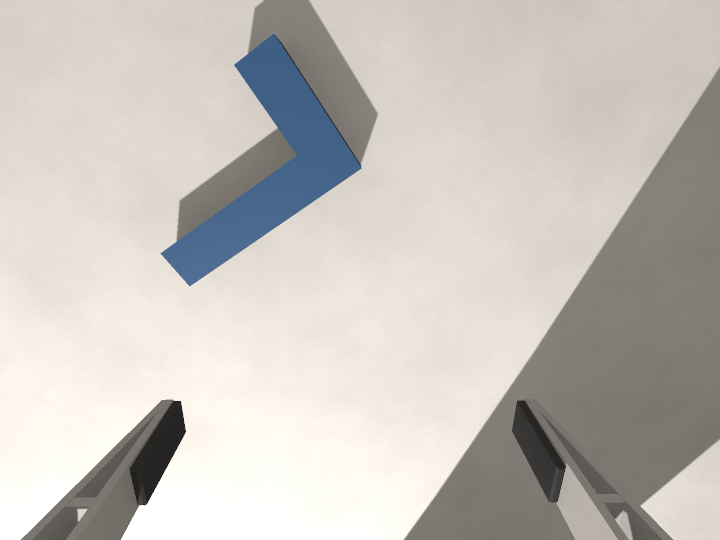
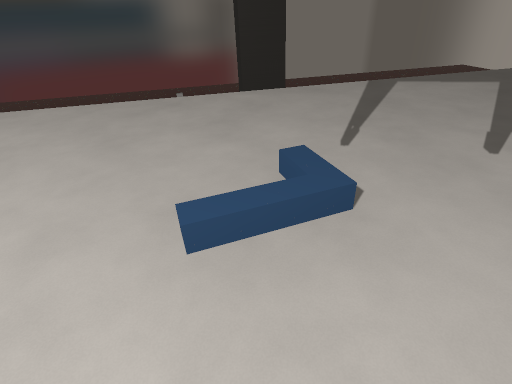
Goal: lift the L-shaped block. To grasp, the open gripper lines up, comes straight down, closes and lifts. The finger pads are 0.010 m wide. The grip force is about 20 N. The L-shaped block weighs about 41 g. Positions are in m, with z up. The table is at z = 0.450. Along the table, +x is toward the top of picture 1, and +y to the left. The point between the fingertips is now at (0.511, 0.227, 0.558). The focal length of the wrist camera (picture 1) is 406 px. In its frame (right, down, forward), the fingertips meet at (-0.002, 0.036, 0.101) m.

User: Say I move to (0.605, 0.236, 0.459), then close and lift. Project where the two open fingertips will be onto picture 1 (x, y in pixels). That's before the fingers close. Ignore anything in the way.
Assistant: (224, 54) and (429, 58)

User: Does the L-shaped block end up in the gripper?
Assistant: No

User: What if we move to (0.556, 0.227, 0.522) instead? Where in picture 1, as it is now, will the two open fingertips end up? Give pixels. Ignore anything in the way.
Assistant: (209, 206) and (487, 209)

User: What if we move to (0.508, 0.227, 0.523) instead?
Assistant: (227, 352) and (472, 352)
